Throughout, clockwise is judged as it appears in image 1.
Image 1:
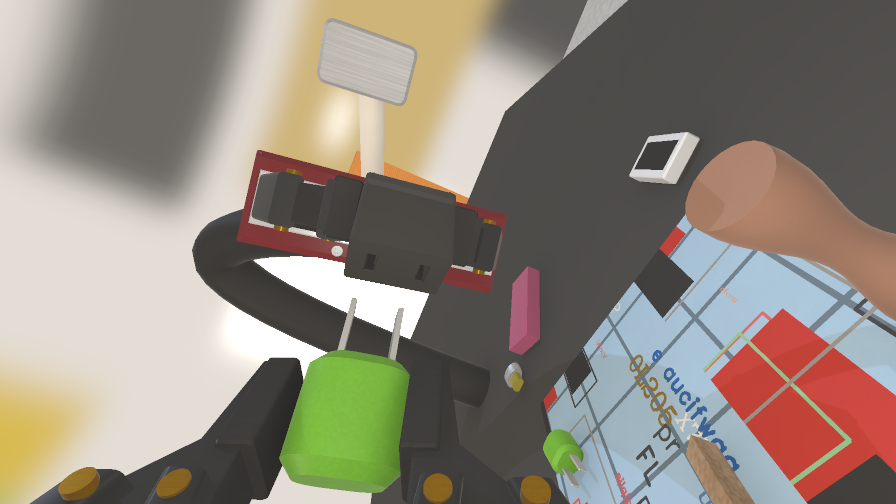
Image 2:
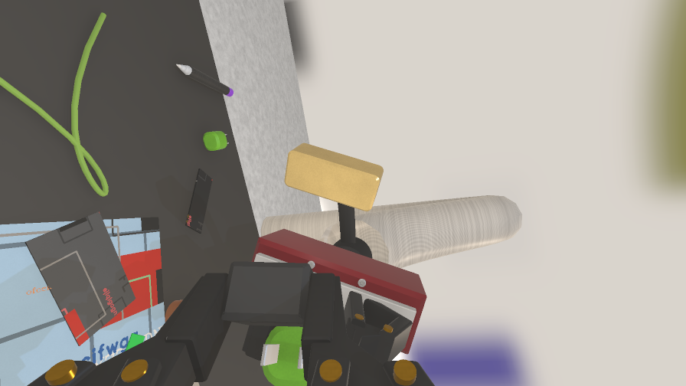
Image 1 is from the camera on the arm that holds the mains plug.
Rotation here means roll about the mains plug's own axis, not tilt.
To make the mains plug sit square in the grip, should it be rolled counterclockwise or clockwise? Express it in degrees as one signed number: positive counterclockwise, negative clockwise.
15
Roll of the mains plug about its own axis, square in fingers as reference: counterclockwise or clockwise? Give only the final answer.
clockwise
